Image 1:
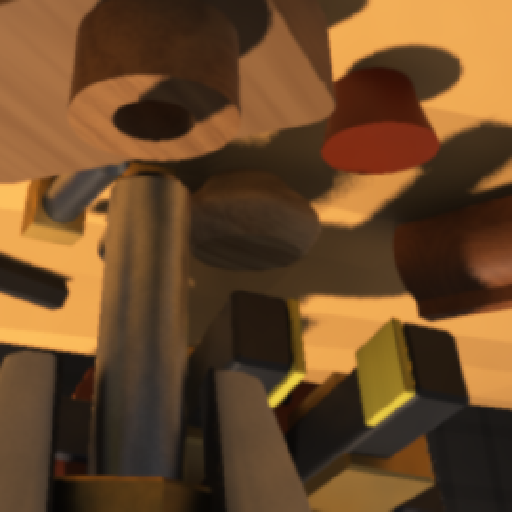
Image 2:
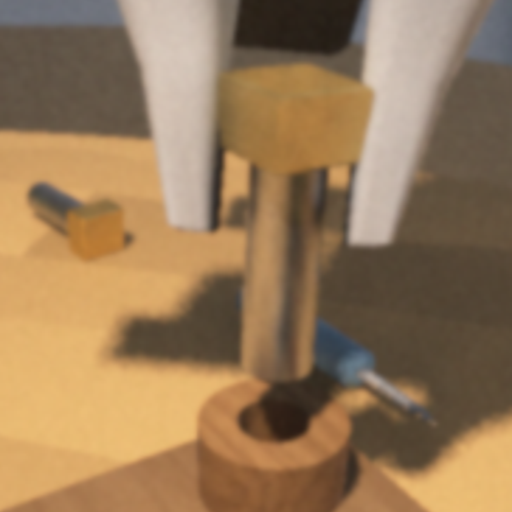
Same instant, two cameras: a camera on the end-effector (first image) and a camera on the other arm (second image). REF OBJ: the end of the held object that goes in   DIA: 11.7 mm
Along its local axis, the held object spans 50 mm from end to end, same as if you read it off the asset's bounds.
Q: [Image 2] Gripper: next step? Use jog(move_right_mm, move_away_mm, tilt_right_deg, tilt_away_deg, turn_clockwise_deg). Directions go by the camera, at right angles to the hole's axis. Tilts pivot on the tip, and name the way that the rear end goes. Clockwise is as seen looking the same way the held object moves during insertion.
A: jog(0.0, -0.1, 0, 0, 0)
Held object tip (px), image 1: (150, 181)
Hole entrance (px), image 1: (153, 121)
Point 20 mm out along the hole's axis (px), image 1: (147, 248)
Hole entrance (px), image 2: (274, 420)
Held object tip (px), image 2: (276, 371)
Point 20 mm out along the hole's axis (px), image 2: (279, 320)
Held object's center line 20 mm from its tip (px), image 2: (283, 264)
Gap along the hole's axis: 0.0101 m
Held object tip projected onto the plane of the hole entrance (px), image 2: (273, 420)
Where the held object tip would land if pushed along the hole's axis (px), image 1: (153, 121)
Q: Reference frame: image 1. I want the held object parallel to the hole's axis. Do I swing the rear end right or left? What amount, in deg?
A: 0.1° right
